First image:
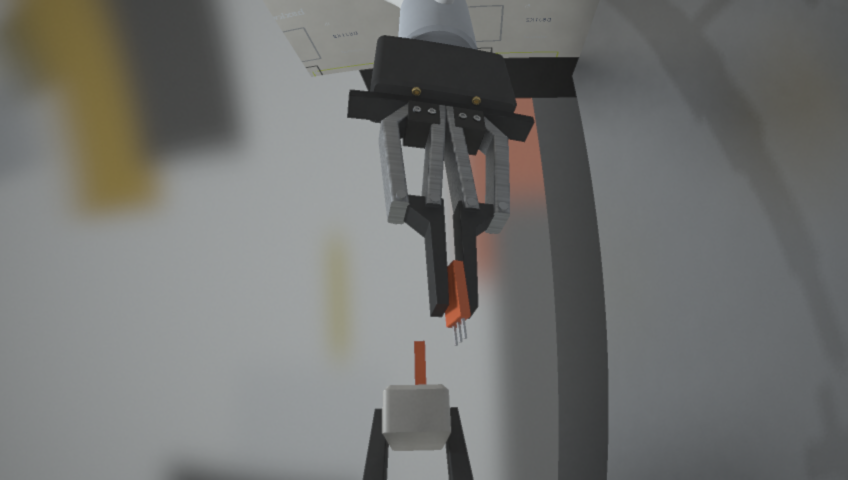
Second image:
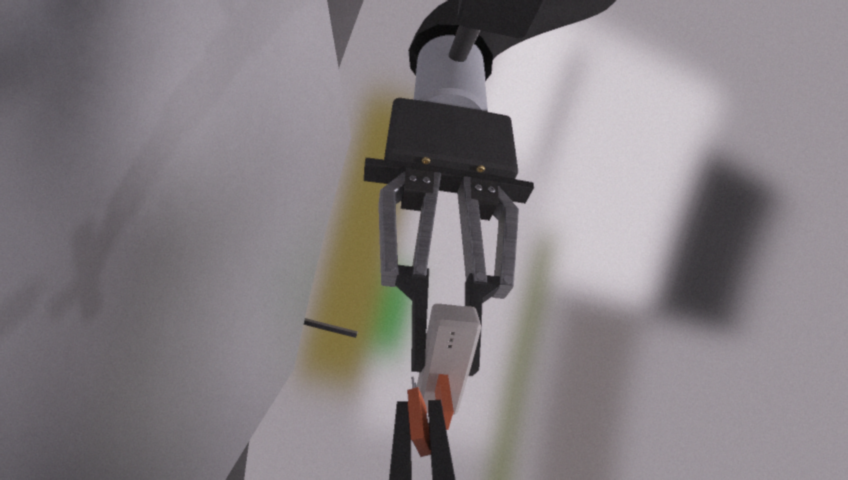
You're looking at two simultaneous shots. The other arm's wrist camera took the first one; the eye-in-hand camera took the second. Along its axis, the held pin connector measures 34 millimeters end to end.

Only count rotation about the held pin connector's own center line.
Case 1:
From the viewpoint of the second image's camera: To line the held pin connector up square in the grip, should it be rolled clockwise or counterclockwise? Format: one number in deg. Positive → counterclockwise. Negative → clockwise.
-15

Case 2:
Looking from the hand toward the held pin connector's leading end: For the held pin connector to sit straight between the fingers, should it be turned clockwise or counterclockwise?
Clockwise
